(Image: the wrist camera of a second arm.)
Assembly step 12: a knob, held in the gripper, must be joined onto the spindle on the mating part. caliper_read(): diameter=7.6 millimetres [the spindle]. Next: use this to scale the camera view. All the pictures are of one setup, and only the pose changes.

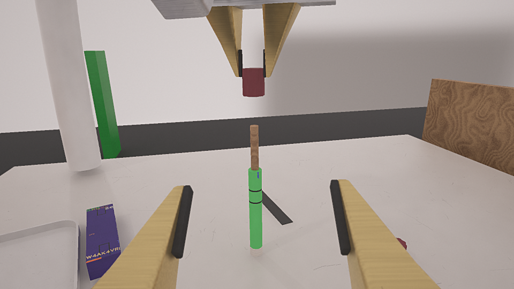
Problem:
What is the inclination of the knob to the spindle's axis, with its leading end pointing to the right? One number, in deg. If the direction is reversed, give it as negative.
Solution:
0

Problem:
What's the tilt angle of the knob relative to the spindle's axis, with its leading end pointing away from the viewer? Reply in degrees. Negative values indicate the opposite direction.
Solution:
0

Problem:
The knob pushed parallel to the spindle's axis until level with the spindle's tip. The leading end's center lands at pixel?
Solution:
(254, 125)

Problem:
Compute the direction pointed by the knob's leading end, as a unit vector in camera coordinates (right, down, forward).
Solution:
[0.01, 0.95, 0.31]

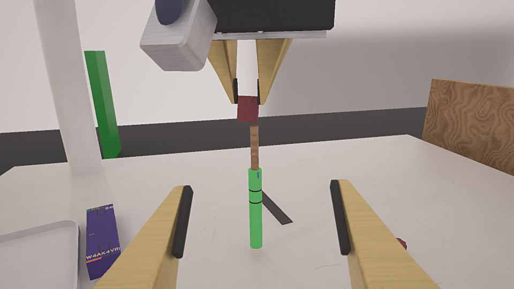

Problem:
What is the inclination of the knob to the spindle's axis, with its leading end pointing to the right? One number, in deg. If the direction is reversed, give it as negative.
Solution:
-4

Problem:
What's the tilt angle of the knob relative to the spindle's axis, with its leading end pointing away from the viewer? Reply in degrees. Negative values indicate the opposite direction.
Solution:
-10

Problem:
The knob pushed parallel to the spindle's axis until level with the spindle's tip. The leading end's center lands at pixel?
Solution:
(247, 125)

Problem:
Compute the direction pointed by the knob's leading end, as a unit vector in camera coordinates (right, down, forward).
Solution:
[-0.05, 0.99, 0.14]

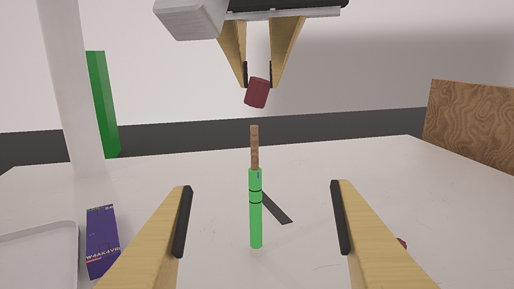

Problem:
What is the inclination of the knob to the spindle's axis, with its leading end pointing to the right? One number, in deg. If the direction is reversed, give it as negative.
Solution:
-17

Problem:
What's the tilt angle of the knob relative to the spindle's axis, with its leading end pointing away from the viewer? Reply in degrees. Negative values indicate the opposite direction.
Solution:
4

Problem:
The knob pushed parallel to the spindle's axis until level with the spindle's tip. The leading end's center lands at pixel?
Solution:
(254, 125)

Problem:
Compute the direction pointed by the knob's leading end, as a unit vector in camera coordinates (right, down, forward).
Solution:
[-0.27, 0.89, 0.36]
